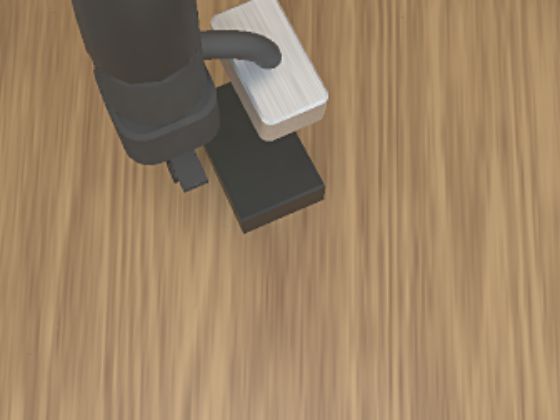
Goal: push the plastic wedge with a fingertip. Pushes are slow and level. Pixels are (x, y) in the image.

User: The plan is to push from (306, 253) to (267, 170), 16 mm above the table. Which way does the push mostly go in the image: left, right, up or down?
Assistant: up

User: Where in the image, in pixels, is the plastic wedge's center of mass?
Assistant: (260, 163)

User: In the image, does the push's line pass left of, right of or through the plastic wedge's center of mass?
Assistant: Through it

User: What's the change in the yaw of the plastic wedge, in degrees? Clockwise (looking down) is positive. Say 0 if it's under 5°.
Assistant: 0
